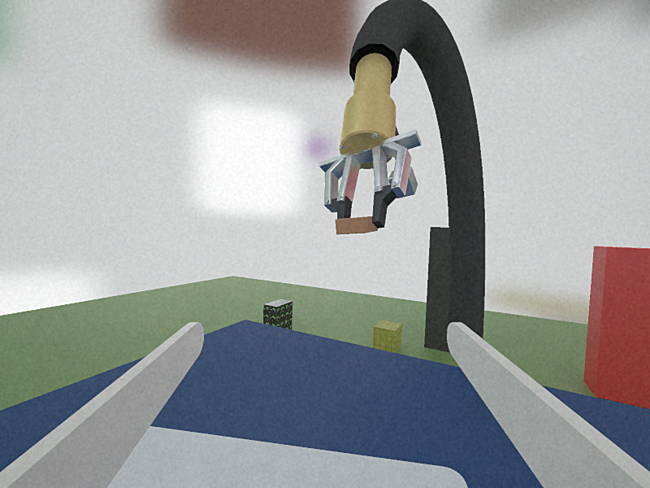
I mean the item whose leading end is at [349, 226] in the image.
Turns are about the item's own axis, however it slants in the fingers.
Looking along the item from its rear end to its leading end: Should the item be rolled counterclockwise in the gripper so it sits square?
No
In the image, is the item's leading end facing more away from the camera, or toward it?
Toward
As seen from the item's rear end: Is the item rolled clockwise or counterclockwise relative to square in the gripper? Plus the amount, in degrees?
6 deg counterclockwise
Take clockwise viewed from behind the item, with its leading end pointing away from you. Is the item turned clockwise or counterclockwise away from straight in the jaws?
Counterclockwise
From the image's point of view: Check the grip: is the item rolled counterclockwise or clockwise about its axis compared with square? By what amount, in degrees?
6 deg clockwise
